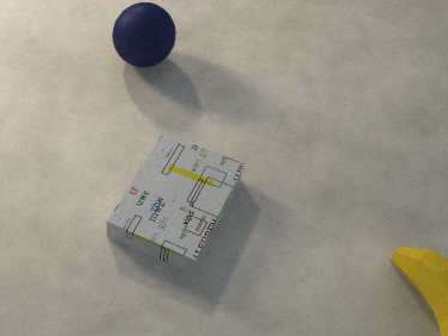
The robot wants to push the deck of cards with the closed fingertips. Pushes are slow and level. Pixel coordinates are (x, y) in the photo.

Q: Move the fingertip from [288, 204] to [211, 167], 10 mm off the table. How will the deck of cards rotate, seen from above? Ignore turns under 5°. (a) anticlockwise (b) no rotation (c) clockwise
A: a
